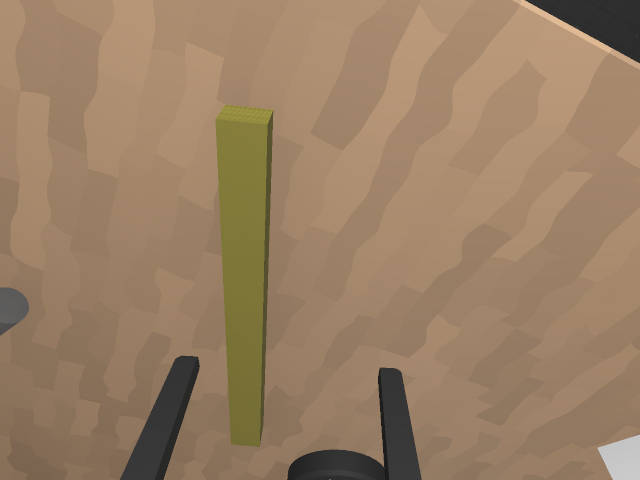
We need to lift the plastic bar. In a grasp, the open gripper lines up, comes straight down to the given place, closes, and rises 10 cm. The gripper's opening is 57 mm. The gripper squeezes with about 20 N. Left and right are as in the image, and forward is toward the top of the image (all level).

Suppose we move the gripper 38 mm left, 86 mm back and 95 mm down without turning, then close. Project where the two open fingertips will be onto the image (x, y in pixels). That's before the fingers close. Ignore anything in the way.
(202, 325) and (295, 331)

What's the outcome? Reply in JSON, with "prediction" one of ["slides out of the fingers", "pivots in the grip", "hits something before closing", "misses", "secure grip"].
{"prediction": "secure grip"}

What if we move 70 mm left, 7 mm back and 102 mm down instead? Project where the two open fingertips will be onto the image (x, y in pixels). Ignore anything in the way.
(121, 208) and (229, 214)

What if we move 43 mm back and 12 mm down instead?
(224, 407) and (368, 416)

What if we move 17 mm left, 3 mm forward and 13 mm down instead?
(157, 321) and (325, 330)

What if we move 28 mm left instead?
(111, 358) and (289, 368)

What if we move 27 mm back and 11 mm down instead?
(218, 385) and (371, 394)

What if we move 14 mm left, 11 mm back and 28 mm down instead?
(187, 320) and (335, 328)

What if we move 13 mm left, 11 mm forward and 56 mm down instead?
(200, 232) and (339, 240)

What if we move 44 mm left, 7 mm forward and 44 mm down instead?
(117, 255) and (261, 264)
